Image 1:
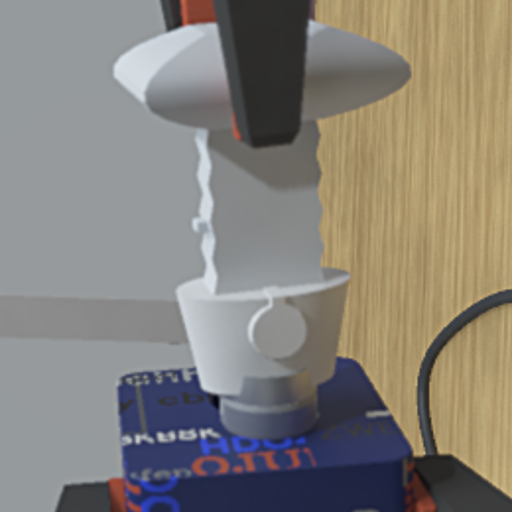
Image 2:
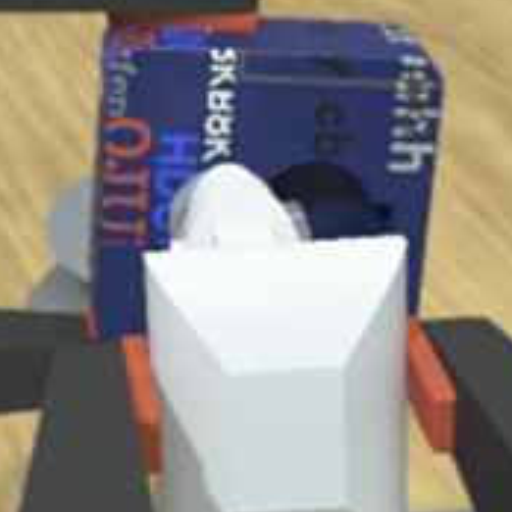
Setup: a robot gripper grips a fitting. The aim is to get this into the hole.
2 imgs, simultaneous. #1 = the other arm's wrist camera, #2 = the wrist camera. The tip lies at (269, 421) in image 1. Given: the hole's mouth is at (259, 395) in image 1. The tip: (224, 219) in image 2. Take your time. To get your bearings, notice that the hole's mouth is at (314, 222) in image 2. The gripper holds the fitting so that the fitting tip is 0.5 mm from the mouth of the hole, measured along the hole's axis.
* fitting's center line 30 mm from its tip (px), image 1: (261, 223)
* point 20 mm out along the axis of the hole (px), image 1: (254, 271)
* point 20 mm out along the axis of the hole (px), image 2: (341, 287)
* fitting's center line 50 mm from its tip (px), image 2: (277, 404)
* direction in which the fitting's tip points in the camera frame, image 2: [-0.04, -0.28, 0.96]
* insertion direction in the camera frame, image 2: [-0.05, -0.29, 0.96]
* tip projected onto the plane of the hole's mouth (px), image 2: (223, 218)
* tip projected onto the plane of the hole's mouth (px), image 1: (269, 424)
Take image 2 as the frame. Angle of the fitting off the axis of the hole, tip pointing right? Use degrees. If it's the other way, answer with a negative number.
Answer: 0
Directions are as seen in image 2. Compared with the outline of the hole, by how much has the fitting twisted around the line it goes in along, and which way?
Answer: Anticlockwise, 6°.
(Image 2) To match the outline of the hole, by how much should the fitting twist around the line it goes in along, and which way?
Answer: Clockwise, 6°.
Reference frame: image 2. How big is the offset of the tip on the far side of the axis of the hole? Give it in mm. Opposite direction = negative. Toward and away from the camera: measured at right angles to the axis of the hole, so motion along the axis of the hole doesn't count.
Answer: -4.6
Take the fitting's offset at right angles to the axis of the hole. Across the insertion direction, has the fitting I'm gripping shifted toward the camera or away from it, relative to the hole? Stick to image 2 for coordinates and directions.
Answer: It has shifted toward the camera.
